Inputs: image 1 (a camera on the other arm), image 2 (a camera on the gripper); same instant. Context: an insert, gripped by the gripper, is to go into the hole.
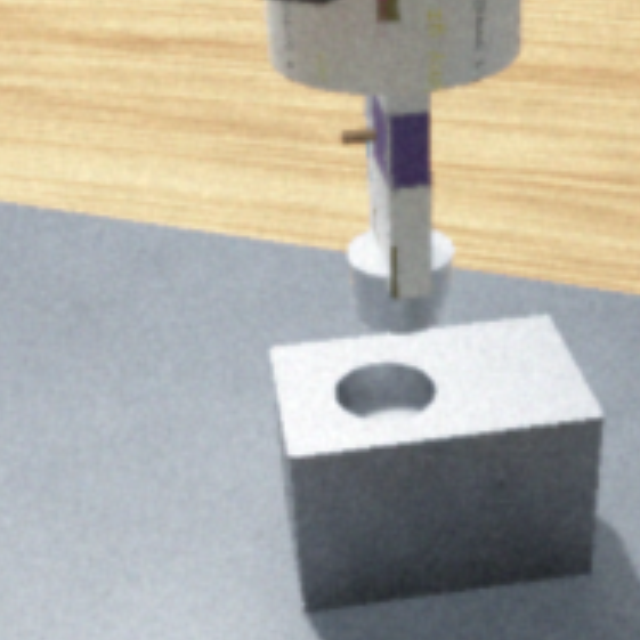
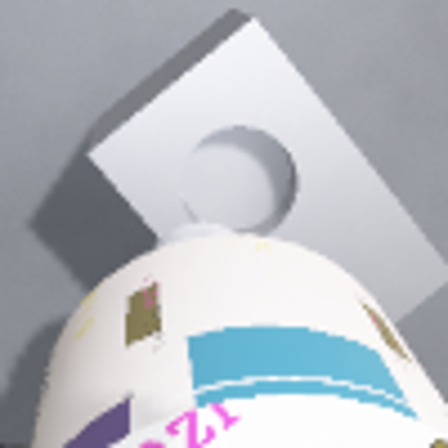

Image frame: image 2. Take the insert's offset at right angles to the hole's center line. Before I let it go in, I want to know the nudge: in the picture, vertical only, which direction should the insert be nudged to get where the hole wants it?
Up
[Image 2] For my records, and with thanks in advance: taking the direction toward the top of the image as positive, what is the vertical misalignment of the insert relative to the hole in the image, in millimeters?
-8.5 mm
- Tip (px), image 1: (402, 309)
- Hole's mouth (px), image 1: (385, 390)
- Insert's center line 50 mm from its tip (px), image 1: (393, 20)
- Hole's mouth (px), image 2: (238, 184)
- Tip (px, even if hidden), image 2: (201, 279)
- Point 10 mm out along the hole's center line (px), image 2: (245, 198)
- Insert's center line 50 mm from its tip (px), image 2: (230, 430)
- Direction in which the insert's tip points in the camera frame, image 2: [0.00, -0.18, 0.98]
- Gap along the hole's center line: 24.5 mm
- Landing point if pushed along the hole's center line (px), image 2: (192, 234)
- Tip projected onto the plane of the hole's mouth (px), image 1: (405, 425)
